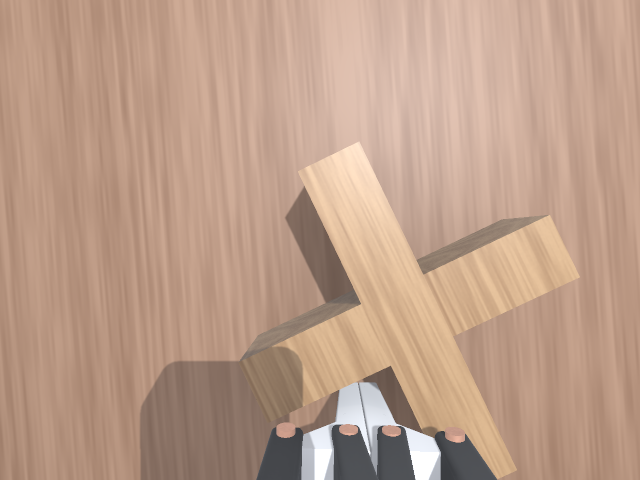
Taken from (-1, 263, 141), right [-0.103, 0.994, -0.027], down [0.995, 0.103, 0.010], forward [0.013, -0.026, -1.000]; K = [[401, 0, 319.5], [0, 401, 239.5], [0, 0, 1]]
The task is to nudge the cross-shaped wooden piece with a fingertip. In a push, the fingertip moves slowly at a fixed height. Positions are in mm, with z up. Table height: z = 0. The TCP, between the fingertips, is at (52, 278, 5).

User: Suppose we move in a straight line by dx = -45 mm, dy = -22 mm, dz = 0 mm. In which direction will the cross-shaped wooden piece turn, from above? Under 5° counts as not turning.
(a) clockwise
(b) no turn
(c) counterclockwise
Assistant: a

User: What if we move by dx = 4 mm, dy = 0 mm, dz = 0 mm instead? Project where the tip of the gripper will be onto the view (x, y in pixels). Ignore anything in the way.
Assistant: (356, 410)

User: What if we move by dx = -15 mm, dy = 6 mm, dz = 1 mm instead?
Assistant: (380, 357)

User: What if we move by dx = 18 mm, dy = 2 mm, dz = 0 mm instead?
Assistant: (357, 449)

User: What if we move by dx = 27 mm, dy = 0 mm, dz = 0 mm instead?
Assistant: (349, 475)
